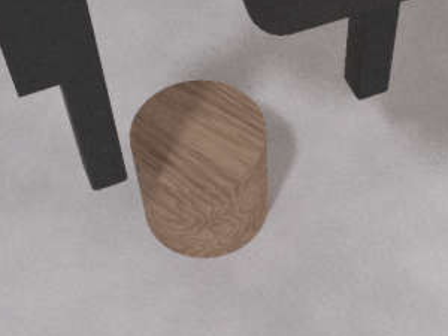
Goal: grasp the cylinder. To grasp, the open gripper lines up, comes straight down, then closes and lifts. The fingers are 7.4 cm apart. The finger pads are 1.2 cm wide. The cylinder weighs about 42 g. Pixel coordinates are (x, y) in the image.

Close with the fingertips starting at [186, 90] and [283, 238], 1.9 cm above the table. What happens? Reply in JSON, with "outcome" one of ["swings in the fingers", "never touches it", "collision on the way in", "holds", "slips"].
{"outcome": "holds"}
